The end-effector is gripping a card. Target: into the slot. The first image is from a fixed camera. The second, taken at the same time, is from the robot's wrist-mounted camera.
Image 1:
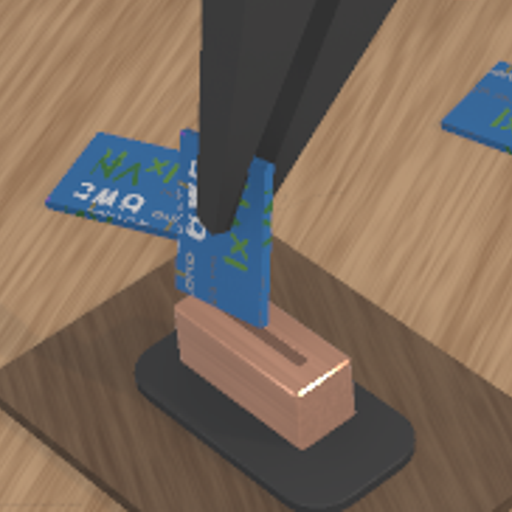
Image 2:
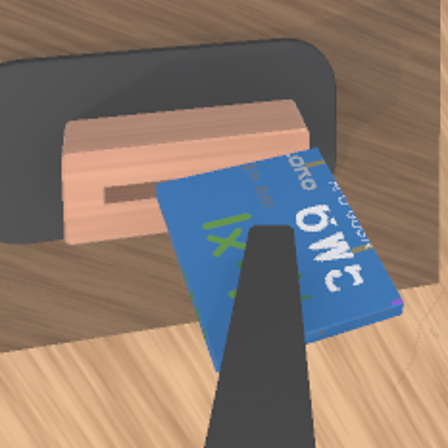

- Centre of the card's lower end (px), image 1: (221, 307)
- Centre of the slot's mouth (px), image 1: (260, 331)
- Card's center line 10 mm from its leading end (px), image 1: (222, 257)
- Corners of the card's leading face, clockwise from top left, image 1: (175, 288), (184, 286), (268, 326), (259, 329)
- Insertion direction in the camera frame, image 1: [0.07, 0.83, 0.55]
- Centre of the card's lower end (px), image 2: (238, 169)
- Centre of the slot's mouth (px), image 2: (191, 186)
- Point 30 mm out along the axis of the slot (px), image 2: (209, 288)
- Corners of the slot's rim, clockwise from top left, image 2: (104, 188), (273, 168), (273, 184), (105, 204)
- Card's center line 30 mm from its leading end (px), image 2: (308, 324)
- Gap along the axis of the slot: 4.4 mm
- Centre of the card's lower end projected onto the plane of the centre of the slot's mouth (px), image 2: (235, 158)
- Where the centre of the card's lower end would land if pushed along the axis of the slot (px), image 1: (223, 324)
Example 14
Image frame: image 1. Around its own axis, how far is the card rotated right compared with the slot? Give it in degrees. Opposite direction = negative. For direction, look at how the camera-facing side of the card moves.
1.0
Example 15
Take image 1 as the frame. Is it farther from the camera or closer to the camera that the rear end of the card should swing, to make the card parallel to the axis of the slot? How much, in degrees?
Closer, 18.4°
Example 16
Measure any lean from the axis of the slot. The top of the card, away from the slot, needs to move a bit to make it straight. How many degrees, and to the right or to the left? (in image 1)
8.1° to the left
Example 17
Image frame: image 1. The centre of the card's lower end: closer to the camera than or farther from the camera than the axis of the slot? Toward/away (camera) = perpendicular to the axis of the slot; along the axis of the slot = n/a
Farther
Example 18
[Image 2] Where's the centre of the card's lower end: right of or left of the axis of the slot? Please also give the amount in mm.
Right, 7.1 mm
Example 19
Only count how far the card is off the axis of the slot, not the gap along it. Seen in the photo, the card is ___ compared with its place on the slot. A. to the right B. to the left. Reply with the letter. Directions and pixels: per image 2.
A
